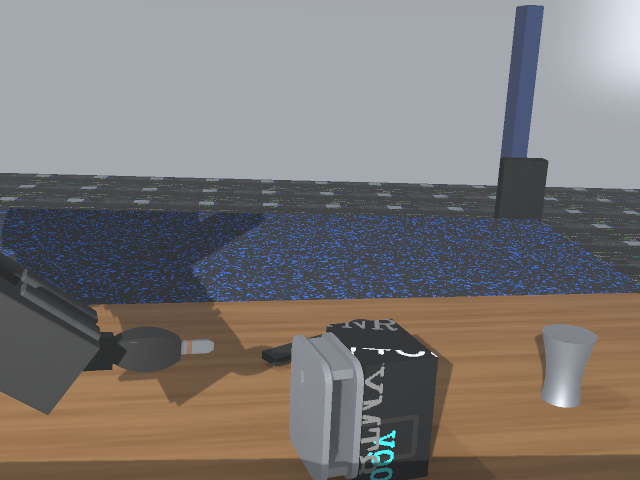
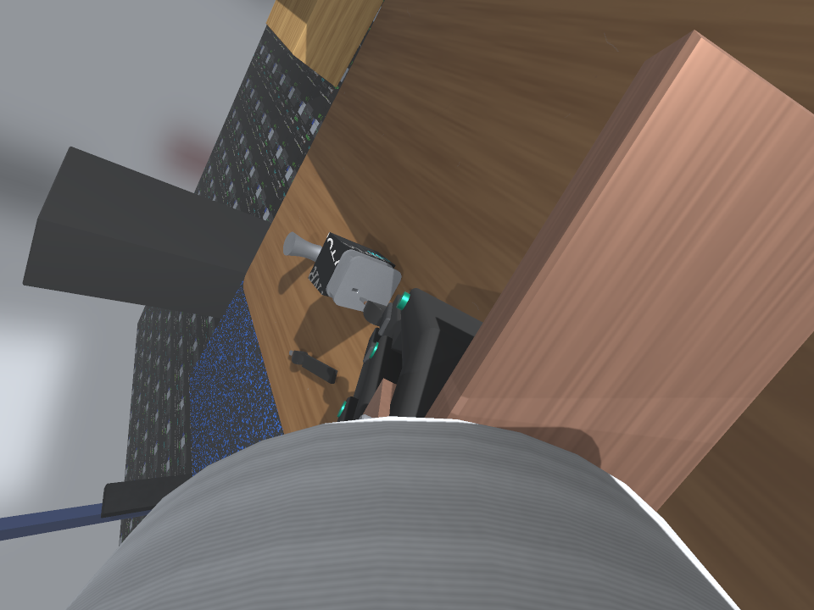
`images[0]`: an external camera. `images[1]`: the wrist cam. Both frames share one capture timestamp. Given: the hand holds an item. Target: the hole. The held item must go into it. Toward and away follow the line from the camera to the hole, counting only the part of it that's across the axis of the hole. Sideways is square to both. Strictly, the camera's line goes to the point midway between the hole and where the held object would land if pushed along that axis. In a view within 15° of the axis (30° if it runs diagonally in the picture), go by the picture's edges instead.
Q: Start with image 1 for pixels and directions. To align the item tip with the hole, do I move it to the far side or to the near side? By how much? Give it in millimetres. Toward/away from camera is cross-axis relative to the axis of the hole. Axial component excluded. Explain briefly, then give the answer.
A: Image 1: tip at (213, 345), hole at (302, 377)
Image 2: tip at (361, 298), hole at (355, 290)
Let g be the gap along the axis, d the offset away from image 1's camera, and s the offset downward in image 1
s ≈ -12.1 mm
In image 1 it looks 24.6 mm out along the axis: 0.95 g + 0.3 d + 0.01 s = 24.6
In image 2 it looks -0.4 mm across the axis (right is positive): -0.66 d + 0.75 s = -0.4
Solving: g = 30.2 mm, d = -13.1 mm
=> far side, 13.1 mm
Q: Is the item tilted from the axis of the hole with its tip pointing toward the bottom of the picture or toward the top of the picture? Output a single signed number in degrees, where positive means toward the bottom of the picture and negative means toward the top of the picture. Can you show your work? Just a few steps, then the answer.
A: Tip at (213, 345)
20 mm back along its center line: (143, 349)
If it were straight, that would be at (142, 352)
The difference has a component of 3.3 px toward the top of the picture
At about 3.63 px/mm, that's 3.3 / 3.63 = 0.9 mm
Its tail end leans asin(0.9 / 20) = 3° that way, so its tip points toward the bottom of the picture
=> +3
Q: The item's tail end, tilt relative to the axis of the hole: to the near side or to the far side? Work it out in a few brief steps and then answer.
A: If it were straight, the item would be seen about 79° from end-on
It's seen about 74° from end-on
Its tail end leans 79 - 74 = 5° to the near side, so its tip points to the far side
=> near side
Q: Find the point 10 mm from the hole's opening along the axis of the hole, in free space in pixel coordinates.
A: (272, 380)
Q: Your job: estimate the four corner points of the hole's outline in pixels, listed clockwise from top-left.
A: (301, 369), (304, 372), (303, 384), (301, 382)
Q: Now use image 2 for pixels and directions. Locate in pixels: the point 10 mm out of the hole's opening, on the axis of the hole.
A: (362, 298)
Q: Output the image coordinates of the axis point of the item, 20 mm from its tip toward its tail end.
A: (380, 315)
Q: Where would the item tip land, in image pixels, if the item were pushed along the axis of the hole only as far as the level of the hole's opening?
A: (337, 273)
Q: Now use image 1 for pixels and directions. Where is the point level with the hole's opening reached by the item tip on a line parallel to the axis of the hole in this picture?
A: (311, 336)
